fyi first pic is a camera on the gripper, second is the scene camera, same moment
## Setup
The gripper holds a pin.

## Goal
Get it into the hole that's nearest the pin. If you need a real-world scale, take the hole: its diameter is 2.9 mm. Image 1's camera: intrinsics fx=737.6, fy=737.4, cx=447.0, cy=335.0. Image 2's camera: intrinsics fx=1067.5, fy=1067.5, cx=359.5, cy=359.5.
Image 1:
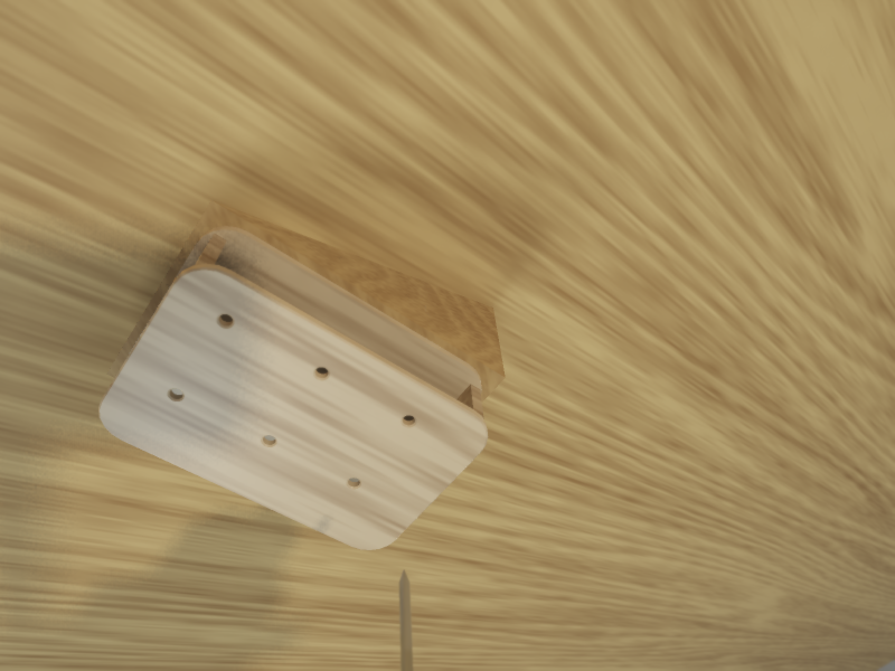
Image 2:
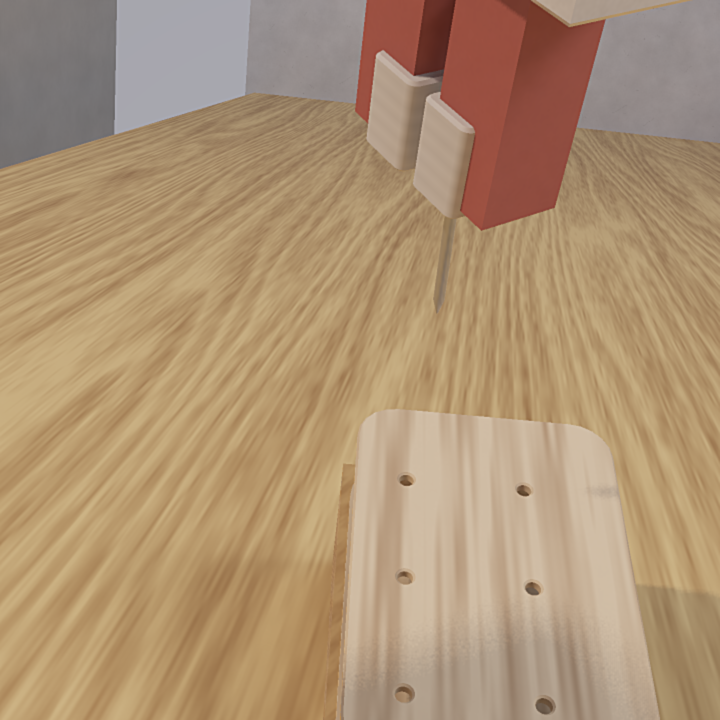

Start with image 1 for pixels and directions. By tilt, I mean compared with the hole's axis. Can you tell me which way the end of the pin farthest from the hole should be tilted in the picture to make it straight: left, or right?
Left

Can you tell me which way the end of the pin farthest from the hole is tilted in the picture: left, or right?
Right
